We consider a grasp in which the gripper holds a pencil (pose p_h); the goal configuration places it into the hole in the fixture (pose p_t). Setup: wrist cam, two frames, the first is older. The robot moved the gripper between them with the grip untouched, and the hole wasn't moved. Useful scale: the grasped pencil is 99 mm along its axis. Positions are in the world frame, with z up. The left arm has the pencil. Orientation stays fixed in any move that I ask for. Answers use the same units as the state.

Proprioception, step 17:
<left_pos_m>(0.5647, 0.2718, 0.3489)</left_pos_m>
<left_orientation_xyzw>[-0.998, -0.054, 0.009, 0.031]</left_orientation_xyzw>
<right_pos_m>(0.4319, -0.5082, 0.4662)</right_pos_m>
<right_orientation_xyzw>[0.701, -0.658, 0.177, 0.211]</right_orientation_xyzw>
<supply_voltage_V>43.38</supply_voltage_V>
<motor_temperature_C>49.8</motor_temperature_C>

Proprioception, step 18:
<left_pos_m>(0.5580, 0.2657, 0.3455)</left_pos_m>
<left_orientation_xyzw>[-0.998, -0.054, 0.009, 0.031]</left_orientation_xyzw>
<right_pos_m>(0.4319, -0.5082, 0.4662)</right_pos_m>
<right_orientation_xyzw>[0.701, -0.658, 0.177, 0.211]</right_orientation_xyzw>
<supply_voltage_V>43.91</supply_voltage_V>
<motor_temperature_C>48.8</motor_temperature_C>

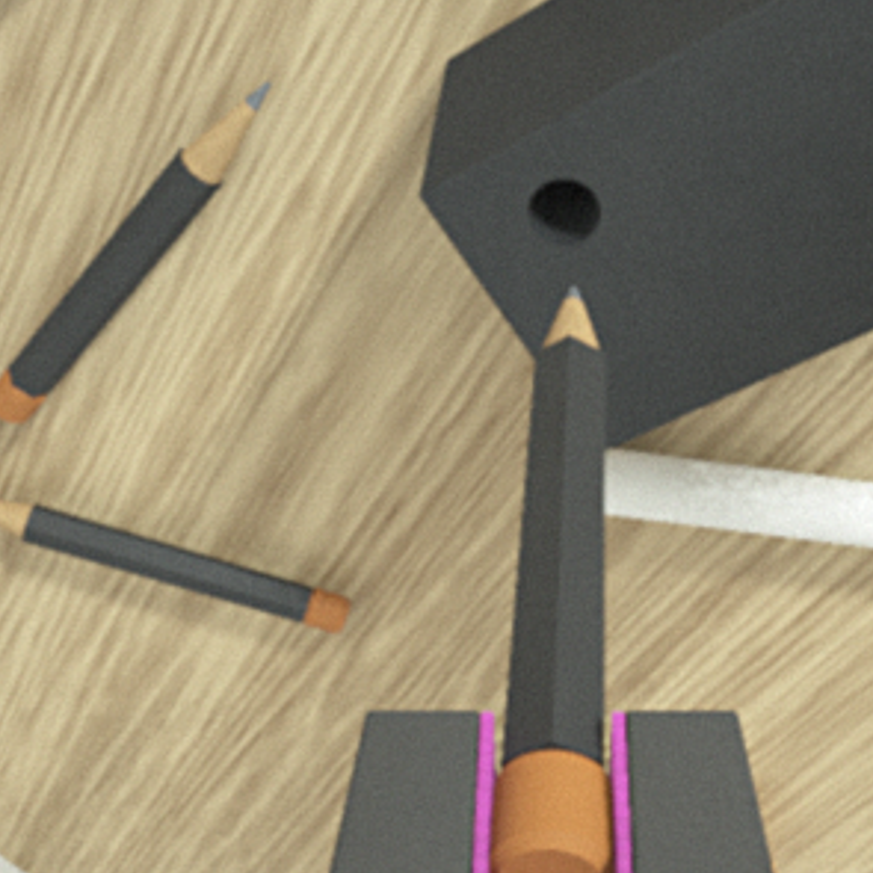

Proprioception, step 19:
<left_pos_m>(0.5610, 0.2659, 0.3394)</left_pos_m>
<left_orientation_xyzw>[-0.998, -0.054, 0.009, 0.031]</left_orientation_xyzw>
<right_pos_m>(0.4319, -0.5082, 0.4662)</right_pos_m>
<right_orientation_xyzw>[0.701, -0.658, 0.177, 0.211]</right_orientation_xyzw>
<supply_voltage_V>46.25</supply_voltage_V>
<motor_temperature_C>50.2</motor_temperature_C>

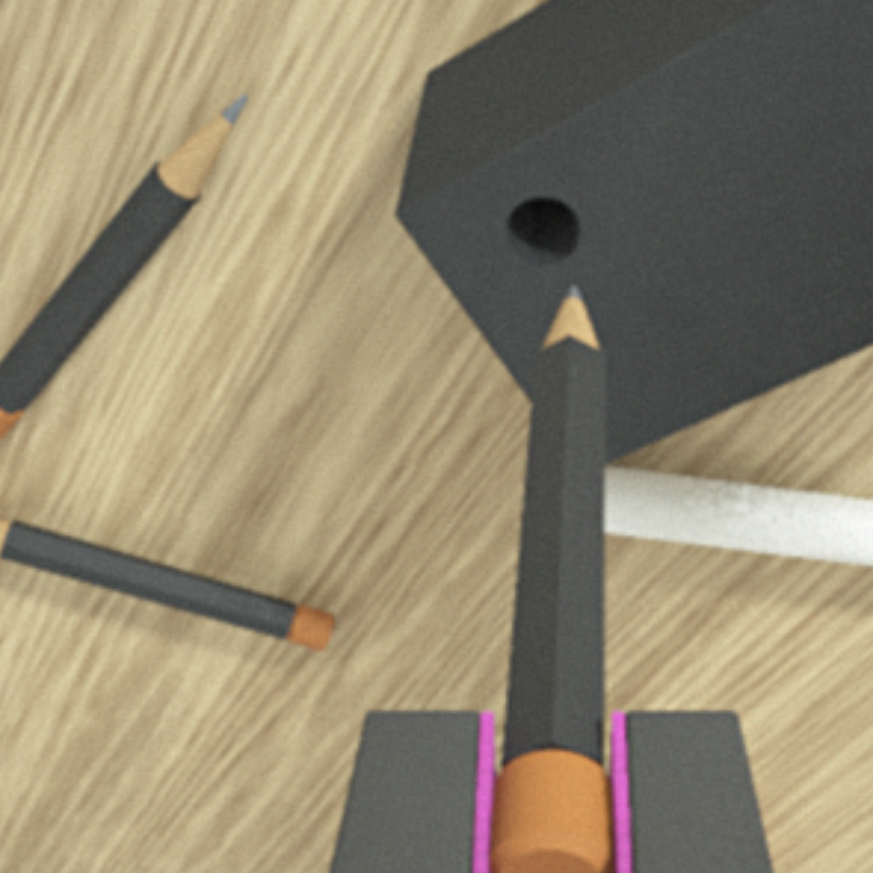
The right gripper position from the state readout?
(0.4319, -0.5082, 0.4662)

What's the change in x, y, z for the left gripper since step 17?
(-0.0037, -0.0059, -0.0095)

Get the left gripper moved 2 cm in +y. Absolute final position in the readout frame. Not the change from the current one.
(0.5610, 0.2859, 0.3394)
